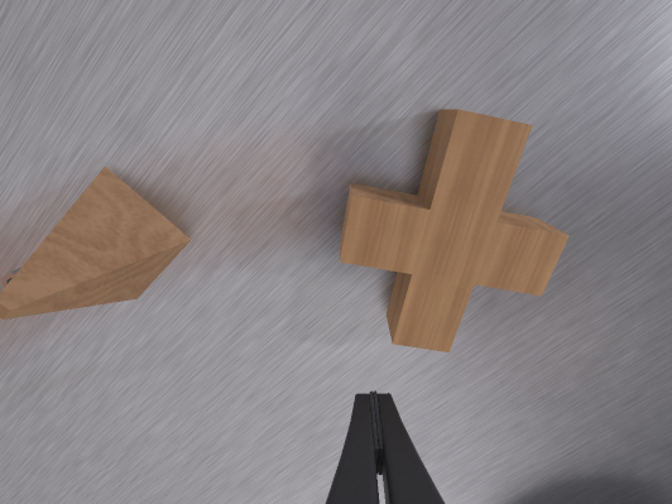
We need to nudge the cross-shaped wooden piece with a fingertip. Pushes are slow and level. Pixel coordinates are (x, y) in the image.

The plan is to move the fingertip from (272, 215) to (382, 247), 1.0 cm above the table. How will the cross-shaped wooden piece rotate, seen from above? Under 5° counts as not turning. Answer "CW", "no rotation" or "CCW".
CCW
